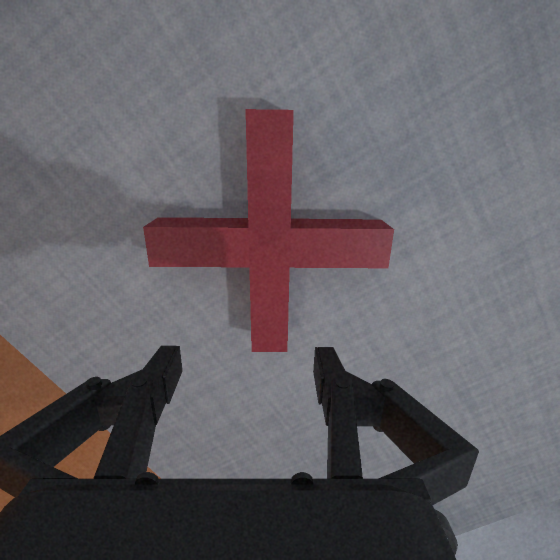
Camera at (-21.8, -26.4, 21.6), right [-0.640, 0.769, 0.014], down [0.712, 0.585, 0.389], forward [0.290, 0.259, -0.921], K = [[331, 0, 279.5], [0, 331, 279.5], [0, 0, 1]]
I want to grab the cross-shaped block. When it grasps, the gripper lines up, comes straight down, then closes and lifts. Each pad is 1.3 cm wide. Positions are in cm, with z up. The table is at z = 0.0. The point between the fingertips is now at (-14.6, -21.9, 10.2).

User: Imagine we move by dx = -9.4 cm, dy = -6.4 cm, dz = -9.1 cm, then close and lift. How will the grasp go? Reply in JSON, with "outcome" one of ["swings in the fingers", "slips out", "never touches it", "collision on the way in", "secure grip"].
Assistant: {"outcome": "never touches it"}

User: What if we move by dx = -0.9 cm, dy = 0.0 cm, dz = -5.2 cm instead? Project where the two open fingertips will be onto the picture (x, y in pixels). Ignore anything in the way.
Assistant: (214, 291) and (313, 292)

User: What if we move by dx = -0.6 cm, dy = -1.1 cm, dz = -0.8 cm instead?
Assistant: (170, 324) and (301, 325)

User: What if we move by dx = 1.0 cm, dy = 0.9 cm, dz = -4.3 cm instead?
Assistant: (205, 332) and (305, 332)

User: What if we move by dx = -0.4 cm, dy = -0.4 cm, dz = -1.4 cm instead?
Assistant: (186, 329) and (309, 330)

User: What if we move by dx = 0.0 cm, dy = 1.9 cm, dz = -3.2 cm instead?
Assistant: (227, 340) and (333, 341)

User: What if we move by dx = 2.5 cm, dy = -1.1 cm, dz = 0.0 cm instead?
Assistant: (126, 383) and (255, 383)

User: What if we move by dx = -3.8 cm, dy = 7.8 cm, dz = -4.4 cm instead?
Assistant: (355, 340) and (451, 340)

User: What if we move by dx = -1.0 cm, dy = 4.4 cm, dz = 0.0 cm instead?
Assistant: (278, 396) and (402, 397)
